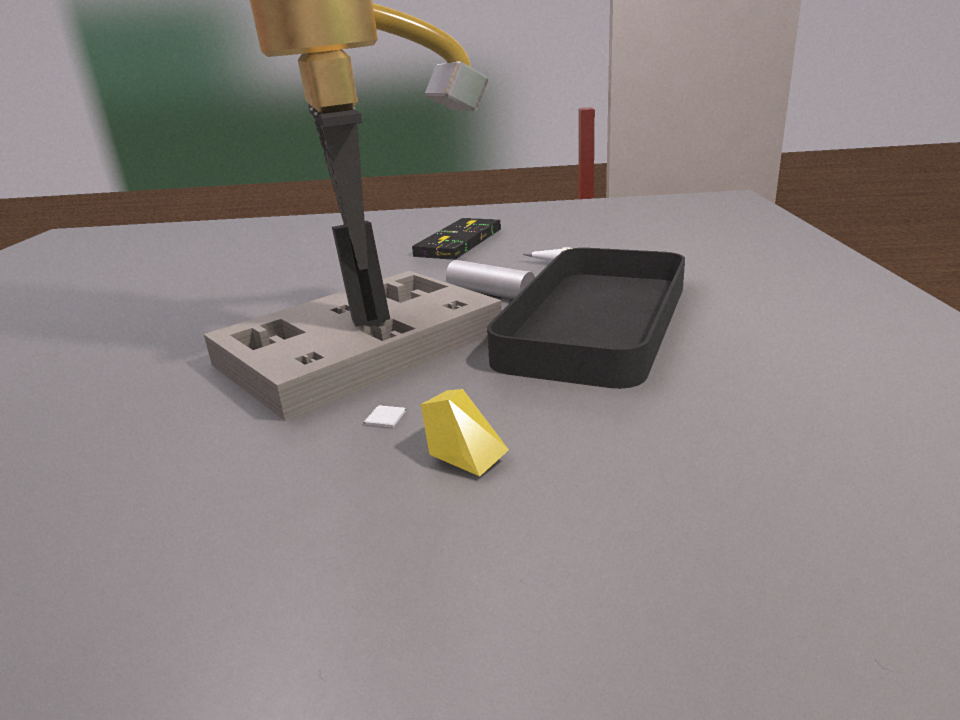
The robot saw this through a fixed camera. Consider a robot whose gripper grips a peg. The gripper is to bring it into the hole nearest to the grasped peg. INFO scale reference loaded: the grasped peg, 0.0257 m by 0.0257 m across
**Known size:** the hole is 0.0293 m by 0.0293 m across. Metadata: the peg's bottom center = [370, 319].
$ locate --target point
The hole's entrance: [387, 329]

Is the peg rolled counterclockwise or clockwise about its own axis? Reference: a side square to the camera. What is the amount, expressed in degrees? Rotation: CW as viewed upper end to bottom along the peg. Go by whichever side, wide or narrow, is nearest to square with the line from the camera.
5 degrees counterclockwise

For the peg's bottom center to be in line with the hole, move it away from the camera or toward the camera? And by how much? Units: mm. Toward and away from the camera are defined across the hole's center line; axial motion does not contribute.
16.9 mm toward

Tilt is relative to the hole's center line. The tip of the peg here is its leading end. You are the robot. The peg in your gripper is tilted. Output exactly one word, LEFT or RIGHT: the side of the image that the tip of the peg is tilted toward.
RIGHT

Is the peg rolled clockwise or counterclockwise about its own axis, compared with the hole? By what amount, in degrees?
24 degrees clockwise

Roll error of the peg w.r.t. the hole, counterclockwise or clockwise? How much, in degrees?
24 degrees clockwise

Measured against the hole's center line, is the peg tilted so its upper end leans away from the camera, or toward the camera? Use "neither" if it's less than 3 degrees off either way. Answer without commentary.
away

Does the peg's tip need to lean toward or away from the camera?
It needs to lean away from the camera.
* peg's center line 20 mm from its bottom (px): [365, 293]
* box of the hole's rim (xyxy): [361, 318, 413, 341]
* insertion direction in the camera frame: [0.06, 0.90, 0.43]
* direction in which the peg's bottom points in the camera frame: [0.15, 0.94, 0.30]
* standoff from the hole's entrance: 2.7 mm
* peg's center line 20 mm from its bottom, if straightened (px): [367, 294]
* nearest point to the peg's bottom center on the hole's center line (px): [387, 326]
